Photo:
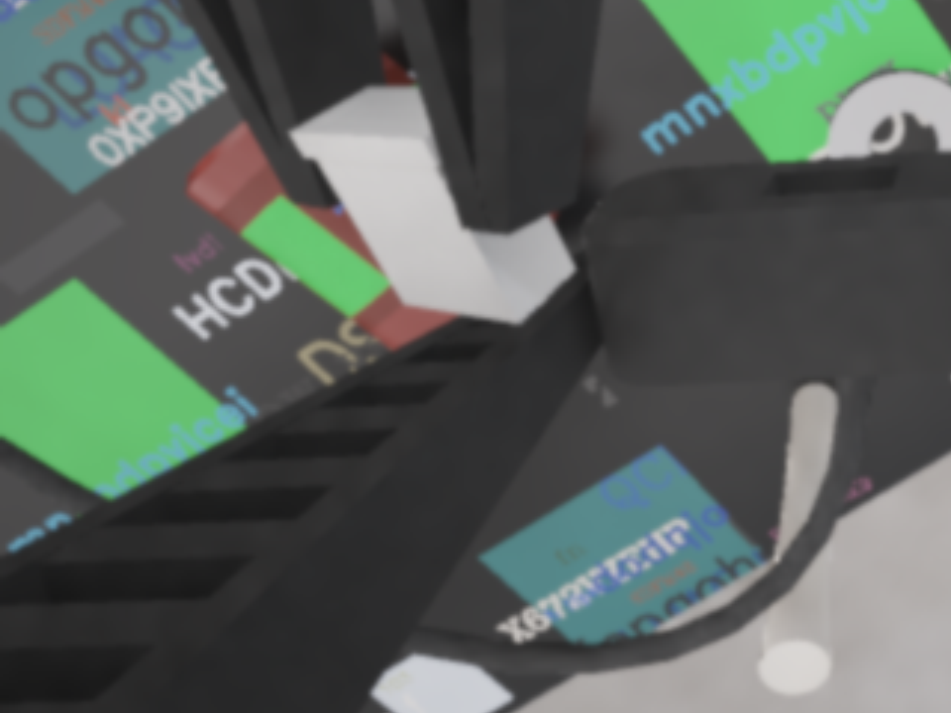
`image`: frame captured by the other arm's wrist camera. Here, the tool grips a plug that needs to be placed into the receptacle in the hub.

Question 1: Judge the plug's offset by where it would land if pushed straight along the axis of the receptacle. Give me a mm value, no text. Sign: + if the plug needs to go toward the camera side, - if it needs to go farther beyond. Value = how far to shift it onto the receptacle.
-11.4

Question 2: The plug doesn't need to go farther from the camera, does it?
Yes, it does.

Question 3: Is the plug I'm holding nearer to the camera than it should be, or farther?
It's nearer than it should be.

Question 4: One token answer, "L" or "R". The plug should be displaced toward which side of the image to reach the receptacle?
R

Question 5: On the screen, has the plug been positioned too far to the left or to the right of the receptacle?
It has been positioned too far to the left.

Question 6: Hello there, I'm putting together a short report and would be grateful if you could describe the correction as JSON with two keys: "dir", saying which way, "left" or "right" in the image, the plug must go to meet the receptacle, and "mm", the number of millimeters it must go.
{"dir": "right", "mm": 28.0}

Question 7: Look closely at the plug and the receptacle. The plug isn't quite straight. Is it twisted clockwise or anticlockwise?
clockwise

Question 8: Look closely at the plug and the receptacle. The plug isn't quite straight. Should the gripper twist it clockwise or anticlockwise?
anticlockwise

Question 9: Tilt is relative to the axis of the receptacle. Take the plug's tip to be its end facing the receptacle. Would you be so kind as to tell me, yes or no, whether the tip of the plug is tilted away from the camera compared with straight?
Yes

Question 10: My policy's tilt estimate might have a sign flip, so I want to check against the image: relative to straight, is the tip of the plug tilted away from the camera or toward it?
The tip is tilted away from the camera.

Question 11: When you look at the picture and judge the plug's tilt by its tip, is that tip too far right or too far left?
The tip is too far right.

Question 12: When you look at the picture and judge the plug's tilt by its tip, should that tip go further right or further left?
The tip should go further left.

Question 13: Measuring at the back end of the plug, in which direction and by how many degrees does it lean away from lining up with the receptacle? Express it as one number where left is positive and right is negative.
+10.8°
